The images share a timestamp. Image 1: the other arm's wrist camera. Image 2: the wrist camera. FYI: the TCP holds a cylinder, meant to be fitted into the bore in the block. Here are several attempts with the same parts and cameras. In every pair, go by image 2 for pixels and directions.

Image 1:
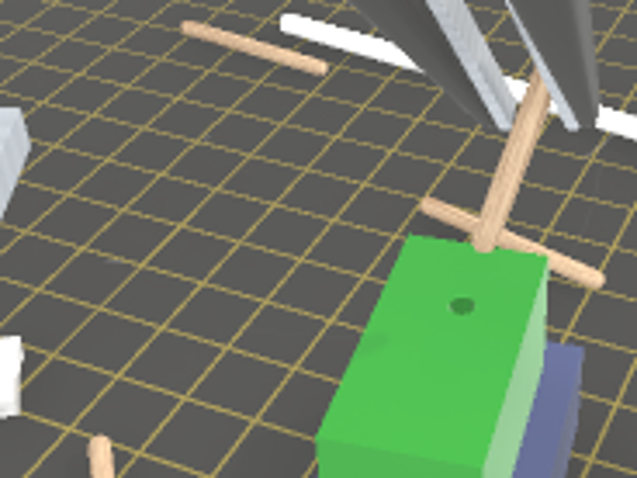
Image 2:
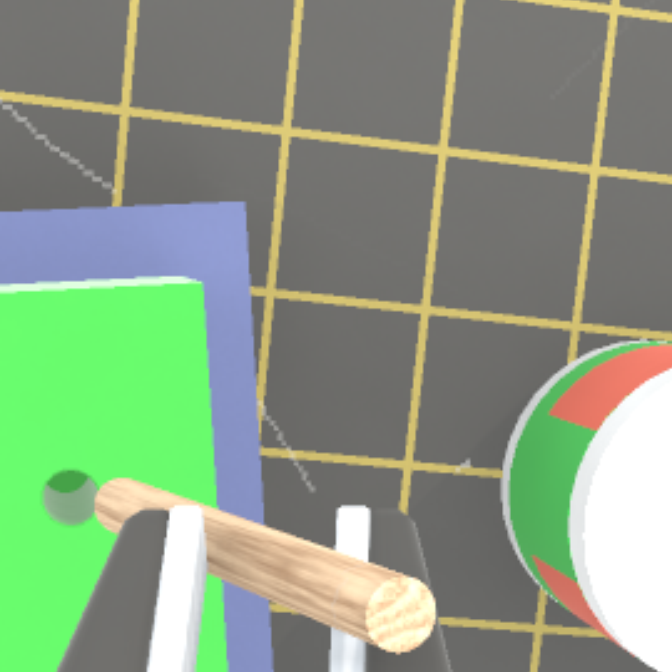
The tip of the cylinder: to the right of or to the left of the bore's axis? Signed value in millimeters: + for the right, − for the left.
3.1

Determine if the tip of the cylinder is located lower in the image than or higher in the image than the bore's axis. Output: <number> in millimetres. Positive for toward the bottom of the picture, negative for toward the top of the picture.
-1.1
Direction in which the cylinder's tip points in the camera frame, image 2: [-0.44, -0.17, 0.88]

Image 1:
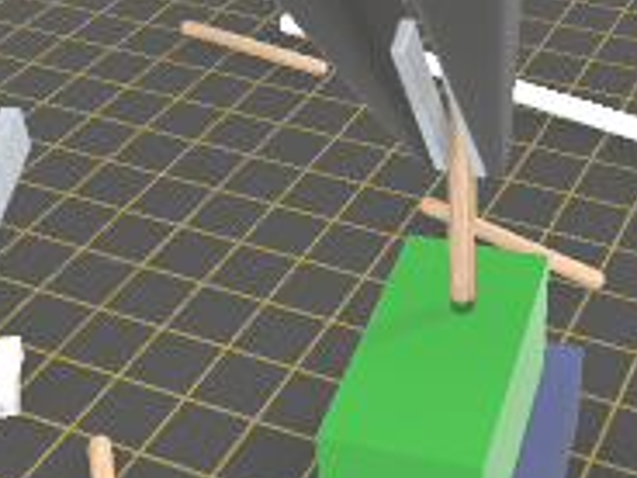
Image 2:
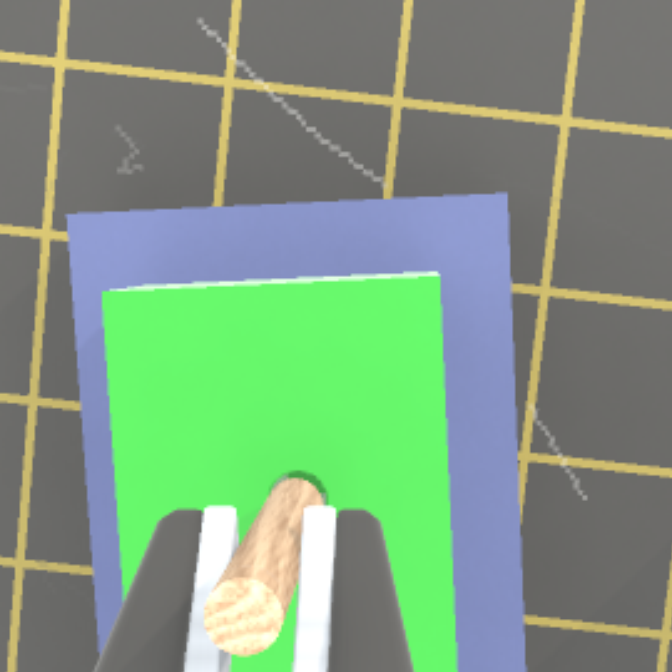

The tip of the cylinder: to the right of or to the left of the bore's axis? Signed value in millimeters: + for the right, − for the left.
0.0

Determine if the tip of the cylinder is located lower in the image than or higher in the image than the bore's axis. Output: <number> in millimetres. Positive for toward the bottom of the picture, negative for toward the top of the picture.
0.0
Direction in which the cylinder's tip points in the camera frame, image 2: [0.00, -0.17, 0.98]

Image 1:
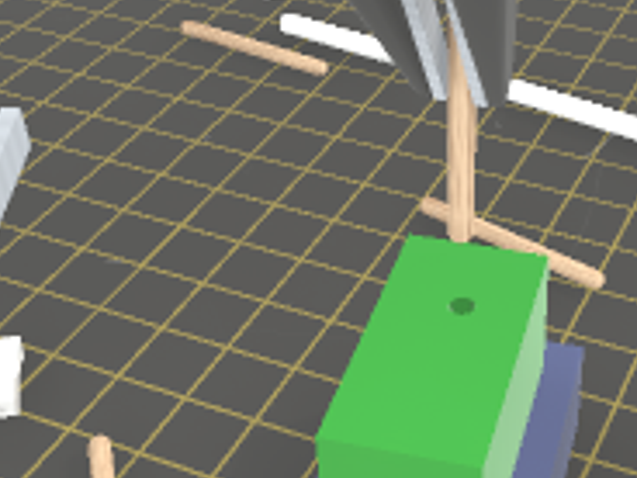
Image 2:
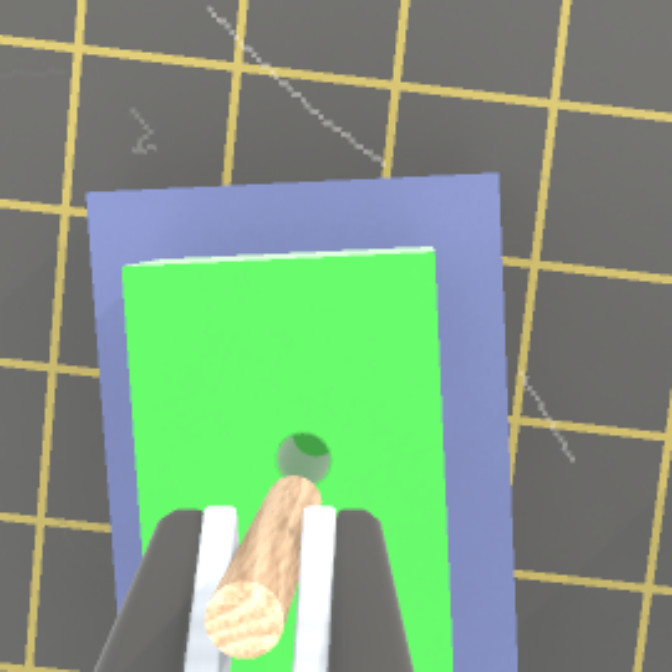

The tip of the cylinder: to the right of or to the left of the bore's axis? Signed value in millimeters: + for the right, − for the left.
0.2

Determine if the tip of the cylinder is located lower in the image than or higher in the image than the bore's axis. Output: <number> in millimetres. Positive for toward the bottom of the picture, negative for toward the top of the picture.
1.4
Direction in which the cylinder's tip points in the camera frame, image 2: [0.00, -0.18, 0.98]

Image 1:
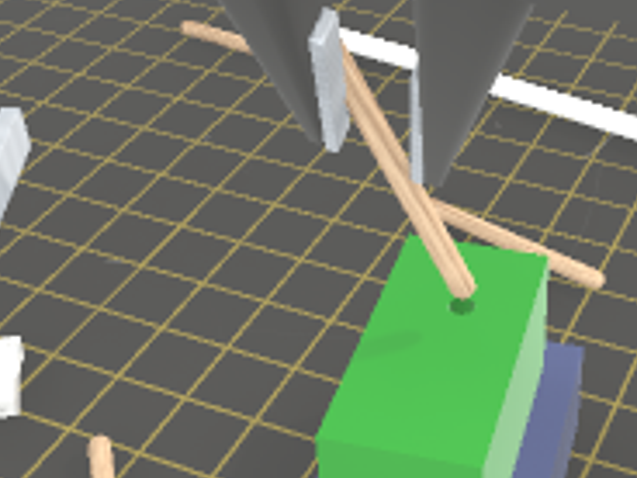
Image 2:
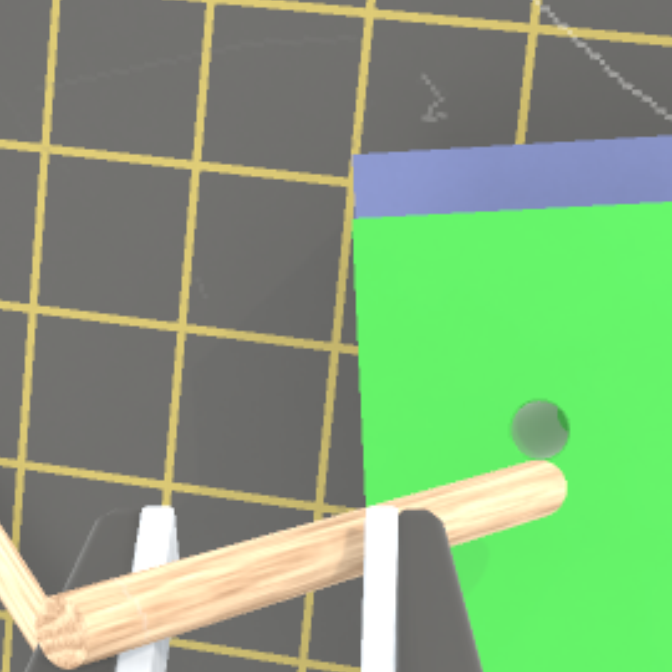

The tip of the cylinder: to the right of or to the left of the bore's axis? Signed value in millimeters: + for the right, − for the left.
2.0

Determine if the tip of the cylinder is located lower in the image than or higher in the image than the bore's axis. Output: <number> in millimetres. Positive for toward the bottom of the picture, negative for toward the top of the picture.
3.6
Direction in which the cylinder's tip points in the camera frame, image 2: [0.59, -0.21, 0.78]

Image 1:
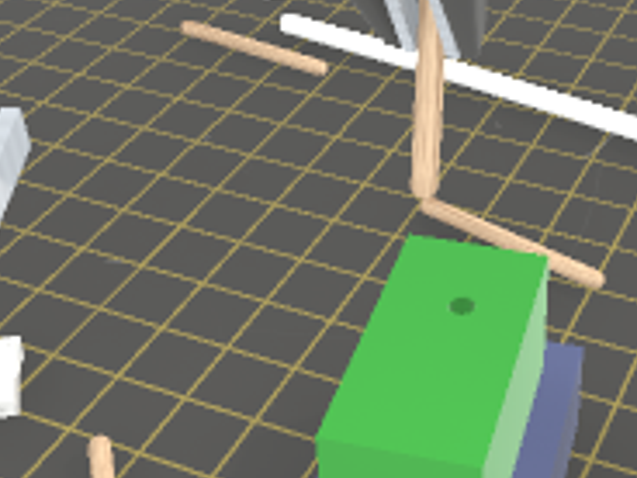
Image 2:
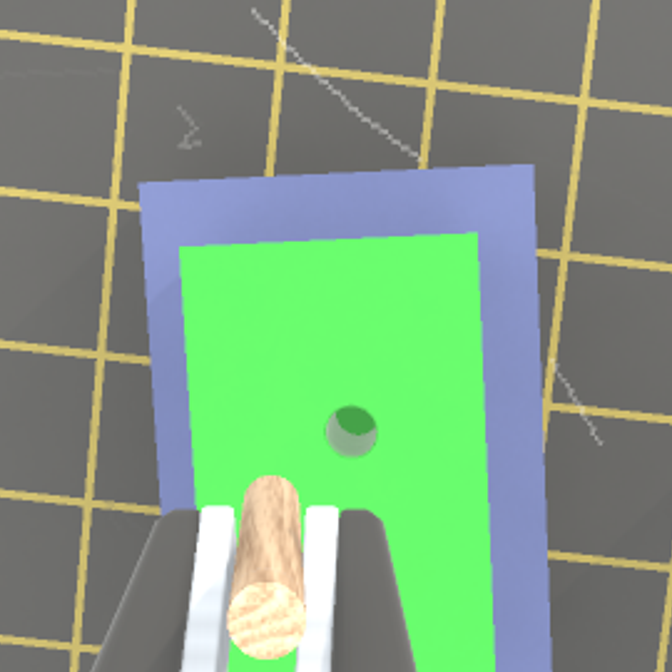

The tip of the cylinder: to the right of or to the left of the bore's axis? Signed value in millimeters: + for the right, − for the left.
-5.5

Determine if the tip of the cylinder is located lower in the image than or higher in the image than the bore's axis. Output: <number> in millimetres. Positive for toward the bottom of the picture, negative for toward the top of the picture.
3.1
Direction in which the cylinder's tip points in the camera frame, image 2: [-0.06, -0.18, 0.98]

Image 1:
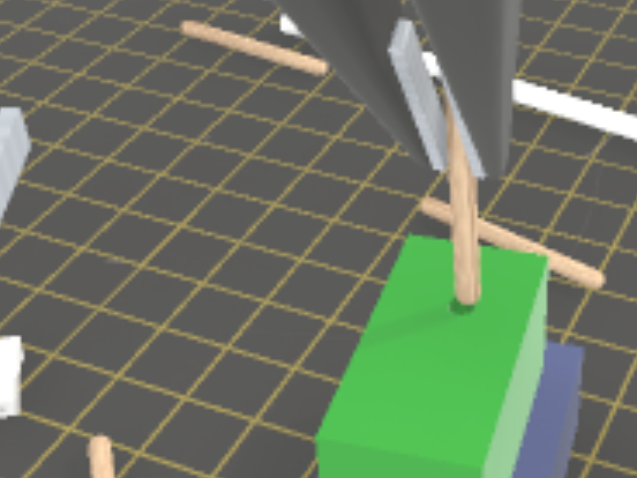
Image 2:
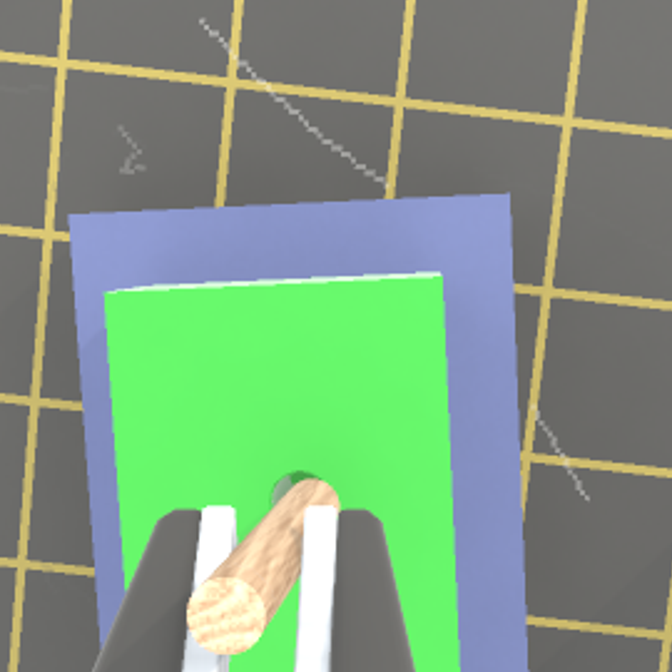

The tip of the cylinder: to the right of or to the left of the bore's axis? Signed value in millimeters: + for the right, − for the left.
1.2

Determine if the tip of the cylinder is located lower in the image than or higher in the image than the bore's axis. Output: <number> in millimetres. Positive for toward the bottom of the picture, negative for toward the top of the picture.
0.0
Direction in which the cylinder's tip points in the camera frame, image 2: [0.05, -0.17, 0.98]
